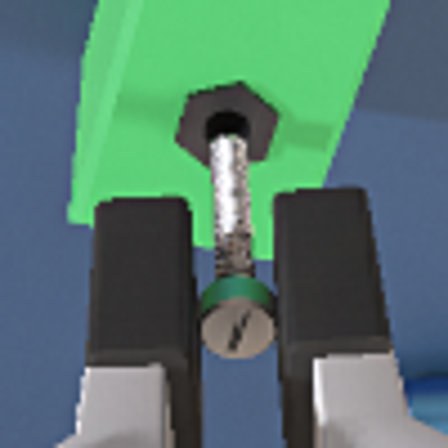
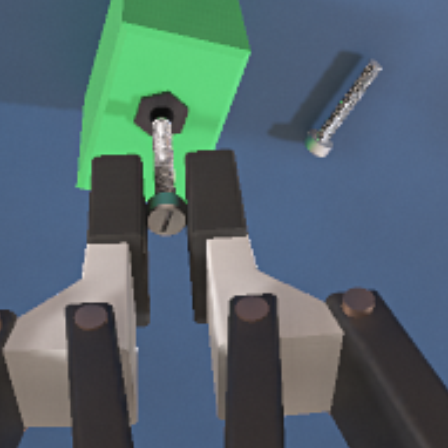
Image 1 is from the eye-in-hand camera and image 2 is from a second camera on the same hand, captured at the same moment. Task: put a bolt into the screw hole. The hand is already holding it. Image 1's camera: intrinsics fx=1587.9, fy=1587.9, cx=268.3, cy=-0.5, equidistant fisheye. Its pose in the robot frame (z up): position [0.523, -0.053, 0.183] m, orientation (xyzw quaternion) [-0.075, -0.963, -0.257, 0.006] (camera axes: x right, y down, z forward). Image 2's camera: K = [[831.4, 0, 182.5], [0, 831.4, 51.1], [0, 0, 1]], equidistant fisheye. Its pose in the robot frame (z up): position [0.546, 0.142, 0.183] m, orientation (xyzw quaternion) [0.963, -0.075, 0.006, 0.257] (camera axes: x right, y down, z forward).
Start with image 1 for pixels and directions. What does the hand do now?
It's lined up and straight, so guide it straight in.
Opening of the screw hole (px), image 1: (227, 130)
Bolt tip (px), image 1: (228, 148)
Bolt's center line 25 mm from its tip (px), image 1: (236, 298)
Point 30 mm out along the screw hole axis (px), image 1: (236, 308)
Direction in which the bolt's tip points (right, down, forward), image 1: [-0.05, -0.49, 0.87]
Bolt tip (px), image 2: (161, 125)
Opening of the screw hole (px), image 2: (161, 116)
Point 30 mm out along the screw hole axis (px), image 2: (166, 209)
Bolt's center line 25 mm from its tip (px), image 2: (165, 204)
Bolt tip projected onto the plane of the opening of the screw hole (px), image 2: (161, 116)
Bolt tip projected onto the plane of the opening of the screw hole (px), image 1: (227, 130)
